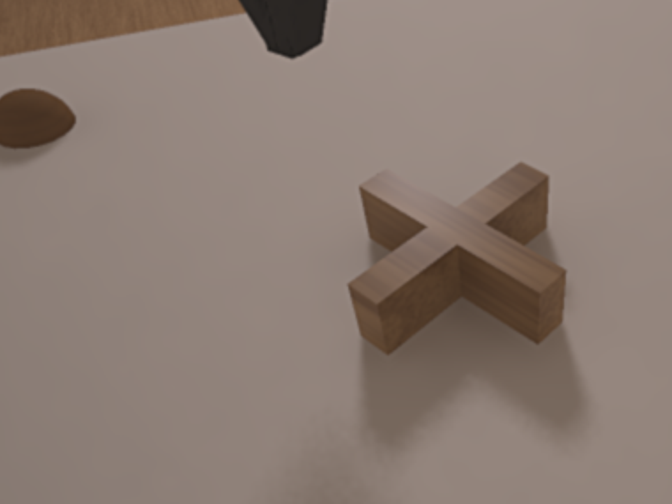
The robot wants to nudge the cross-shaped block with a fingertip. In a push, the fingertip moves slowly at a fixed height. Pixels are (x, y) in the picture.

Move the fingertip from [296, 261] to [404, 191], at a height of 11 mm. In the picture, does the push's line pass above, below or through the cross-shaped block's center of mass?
Above it

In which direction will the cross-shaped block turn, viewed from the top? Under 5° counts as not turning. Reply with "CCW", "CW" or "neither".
CW
